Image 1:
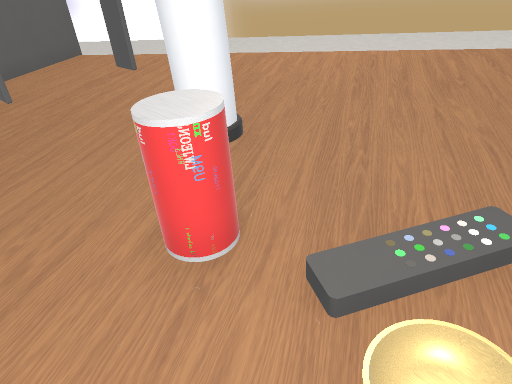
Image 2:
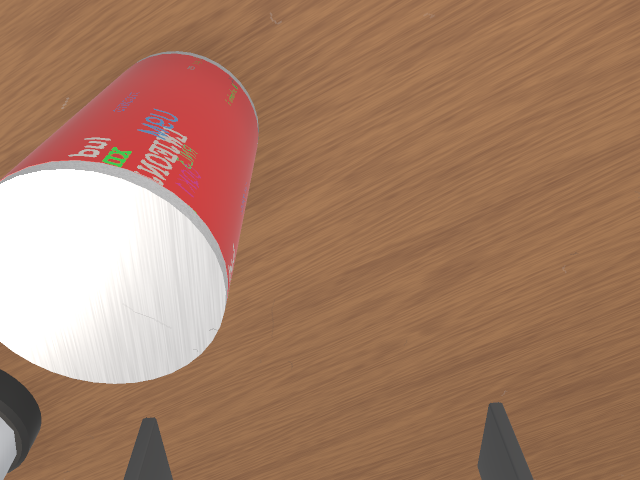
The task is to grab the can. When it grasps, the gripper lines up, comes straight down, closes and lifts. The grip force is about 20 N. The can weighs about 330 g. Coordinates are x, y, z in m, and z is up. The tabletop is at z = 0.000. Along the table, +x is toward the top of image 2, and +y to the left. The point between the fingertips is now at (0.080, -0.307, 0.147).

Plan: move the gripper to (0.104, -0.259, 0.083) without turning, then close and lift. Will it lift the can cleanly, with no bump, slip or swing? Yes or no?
No
